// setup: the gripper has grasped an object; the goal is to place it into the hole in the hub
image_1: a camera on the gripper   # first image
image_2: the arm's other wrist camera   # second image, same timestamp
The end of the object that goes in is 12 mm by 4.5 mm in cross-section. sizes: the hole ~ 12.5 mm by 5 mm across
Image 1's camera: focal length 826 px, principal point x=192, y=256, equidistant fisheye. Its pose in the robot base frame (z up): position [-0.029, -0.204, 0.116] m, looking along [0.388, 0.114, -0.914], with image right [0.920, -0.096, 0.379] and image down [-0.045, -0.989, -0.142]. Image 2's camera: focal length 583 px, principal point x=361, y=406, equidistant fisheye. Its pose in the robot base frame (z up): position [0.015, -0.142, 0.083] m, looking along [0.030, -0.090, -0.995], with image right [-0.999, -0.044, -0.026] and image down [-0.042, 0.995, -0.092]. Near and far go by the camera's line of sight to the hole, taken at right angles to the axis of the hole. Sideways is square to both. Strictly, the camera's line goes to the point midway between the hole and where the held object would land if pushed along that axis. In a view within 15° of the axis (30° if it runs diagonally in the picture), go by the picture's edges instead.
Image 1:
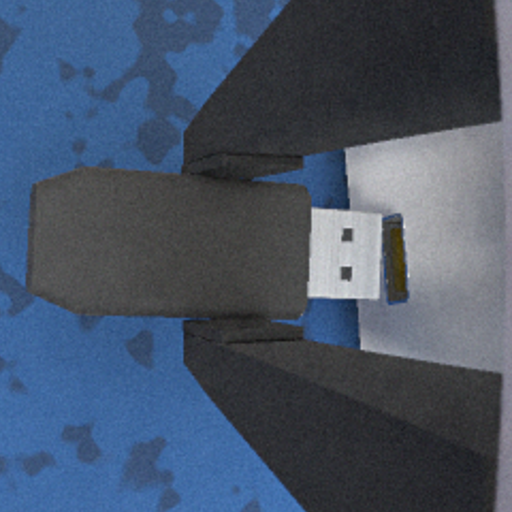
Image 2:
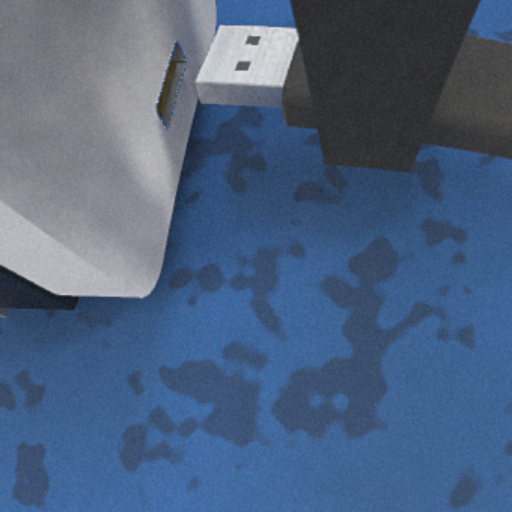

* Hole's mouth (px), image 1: x=394, y=259
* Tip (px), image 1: x=373, y=256
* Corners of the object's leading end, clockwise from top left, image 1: x=366, y=214, x=383, y=213, x=379, y=299, x=363, y=297
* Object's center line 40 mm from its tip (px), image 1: x=94, y=241
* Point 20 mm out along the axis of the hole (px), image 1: x=278, y=259
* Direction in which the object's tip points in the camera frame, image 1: [0.94, 0.05, 0.33]
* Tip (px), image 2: x=209, y=63
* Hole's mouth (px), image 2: x=171, y=84
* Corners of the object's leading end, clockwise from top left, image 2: x=219, y=24, x=223, y=46, x=200, y=104, x=193, y=81
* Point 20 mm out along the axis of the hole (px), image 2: x=307, y=81
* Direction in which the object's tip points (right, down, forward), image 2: [-0.99, -0.14, -0.01]
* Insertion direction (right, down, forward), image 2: [-1.00, -0.09, 0.03]
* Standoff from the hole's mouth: 7.0 mm
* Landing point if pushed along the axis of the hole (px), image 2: x=162, y=65
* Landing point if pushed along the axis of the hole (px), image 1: x=412, y=256
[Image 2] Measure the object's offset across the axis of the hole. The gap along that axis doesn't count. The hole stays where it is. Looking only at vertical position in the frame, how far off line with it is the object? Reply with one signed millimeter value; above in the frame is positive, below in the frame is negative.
+2.8 mm
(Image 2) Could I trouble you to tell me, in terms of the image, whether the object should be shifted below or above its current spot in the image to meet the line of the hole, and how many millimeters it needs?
Below, 2.8 mm
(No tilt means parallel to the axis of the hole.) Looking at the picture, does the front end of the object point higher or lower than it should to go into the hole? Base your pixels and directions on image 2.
higher
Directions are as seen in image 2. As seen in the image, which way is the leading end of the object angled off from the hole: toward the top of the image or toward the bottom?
top
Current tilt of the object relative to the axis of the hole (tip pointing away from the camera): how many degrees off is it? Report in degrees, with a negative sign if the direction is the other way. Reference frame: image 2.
0
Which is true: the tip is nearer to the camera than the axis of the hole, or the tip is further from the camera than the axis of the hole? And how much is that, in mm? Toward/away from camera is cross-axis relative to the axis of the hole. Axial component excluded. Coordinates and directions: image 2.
Nearer, 3.3 mm
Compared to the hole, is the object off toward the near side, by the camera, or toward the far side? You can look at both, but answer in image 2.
Toward the near side, 3.3 mm.
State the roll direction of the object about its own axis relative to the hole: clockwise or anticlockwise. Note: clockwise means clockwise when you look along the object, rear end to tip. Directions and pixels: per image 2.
Clockwise
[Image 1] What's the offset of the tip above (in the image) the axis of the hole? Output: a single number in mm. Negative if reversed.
+0.4
